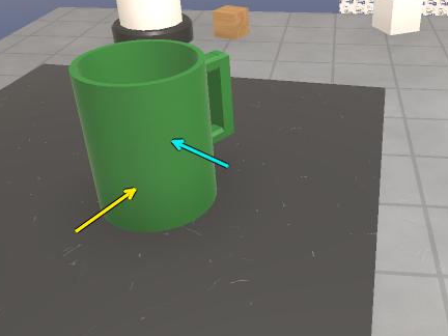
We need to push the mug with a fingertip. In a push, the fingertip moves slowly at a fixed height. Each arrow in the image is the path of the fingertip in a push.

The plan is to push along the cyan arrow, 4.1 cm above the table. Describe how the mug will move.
It slides along with almost no turn.
